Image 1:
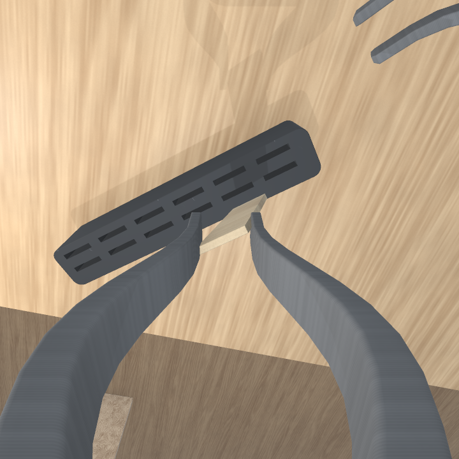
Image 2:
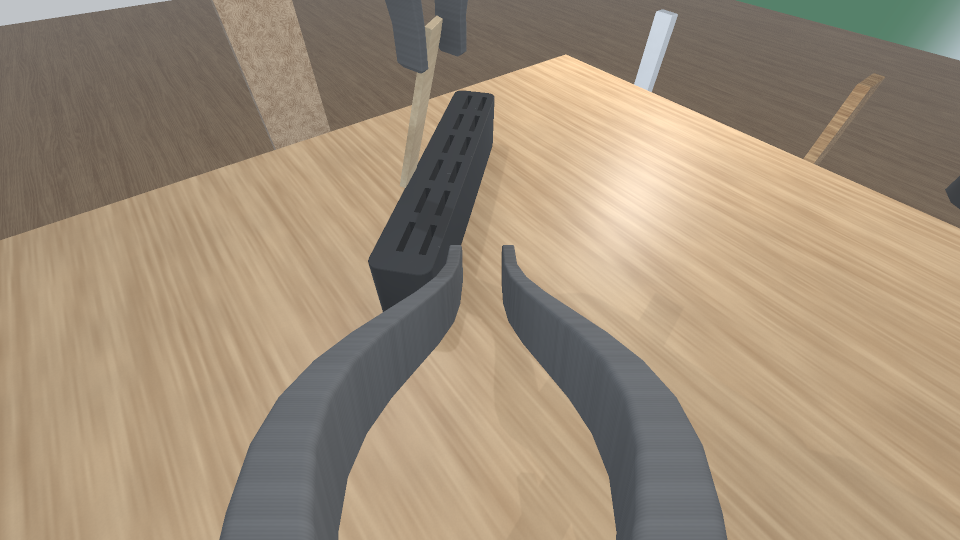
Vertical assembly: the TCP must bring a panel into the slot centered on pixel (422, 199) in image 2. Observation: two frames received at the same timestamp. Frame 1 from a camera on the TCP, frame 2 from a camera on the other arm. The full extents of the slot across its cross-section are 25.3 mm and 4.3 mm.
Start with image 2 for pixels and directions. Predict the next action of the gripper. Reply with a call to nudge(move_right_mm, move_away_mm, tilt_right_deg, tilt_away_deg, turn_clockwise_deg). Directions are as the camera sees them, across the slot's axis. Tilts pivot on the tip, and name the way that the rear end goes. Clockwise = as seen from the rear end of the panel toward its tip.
nudge(6.8, 4.2, -15, -1, 2)

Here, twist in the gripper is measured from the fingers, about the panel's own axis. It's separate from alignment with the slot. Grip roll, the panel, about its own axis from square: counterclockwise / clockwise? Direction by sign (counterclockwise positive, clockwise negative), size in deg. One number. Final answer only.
28
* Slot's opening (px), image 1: [237, 191]
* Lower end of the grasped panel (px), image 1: [249, 203]
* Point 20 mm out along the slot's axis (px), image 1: [238, 200]
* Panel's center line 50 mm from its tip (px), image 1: [236, 221]
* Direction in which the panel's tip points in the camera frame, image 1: [0.21, -0.27, 0.94]
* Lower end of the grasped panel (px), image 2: [408, 176]
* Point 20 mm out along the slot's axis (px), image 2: [419, 174]
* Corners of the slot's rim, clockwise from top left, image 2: [425, 187], [431, 188], [420, 212], [413, 212]
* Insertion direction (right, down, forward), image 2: [-0.02, 0.66, 0.75]
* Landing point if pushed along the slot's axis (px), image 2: [412, 205]
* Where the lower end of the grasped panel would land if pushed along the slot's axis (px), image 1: [248, 193]

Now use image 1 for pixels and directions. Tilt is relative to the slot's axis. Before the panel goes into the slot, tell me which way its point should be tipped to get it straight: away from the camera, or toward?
Toward

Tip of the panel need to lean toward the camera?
Yes
